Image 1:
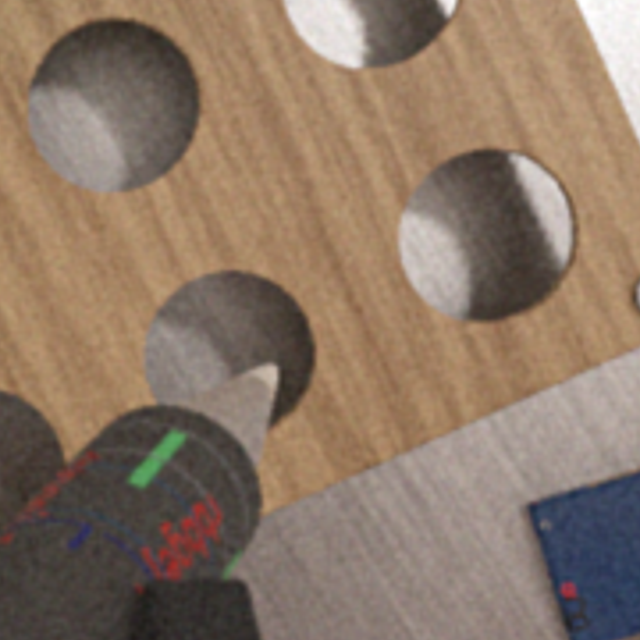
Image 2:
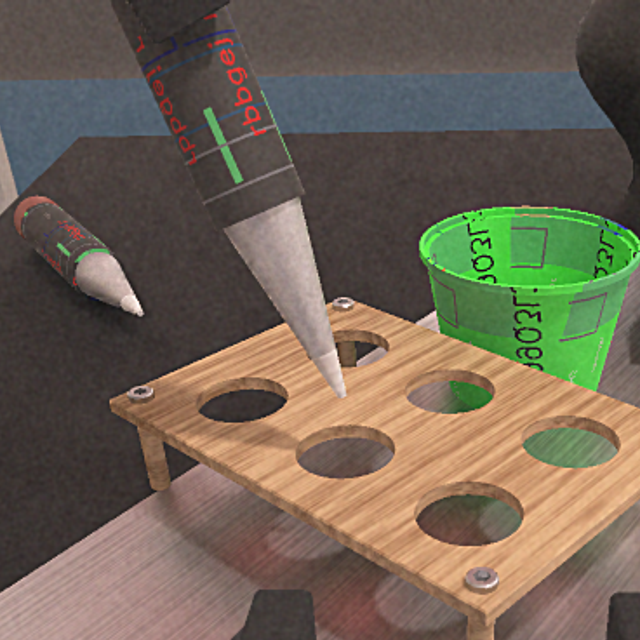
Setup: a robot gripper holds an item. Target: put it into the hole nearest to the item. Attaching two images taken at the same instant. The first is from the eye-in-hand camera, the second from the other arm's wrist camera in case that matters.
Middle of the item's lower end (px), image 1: (270, 371)
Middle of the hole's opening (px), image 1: (229, 356)
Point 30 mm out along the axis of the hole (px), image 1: (255, 375)
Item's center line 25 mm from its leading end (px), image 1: (210, 444)
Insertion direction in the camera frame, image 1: [0.09, -0.13, 0.99]
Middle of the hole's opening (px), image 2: (345, 450)
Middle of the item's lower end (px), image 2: (342, 396)
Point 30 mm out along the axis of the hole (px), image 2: (335, 322)
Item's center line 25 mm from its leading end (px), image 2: (291, 280)
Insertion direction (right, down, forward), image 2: [0.01, 0.80, 0.60]
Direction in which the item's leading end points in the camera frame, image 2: [0.37, 0.86, 0.36]
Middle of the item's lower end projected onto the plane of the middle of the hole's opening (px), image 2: (347, 458)
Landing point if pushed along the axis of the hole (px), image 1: (256, 361)
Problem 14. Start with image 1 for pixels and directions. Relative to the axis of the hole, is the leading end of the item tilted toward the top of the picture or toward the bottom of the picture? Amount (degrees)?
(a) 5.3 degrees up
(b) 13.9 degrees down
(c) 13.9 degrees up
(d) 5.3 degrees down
c
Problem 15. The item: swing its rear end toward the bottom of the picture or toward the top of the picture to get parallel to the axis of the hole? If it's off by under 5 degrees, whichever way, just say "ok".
Up
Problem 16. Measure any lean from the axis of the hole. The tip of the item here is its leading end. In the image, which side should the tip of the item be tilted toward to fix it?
Left
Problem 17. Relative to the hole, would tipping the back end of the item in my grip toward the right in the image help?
Yes
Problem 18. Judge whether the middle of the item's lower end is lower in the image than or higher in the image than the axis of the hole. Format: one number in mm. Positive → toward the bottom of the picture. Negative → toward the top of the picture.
0.7
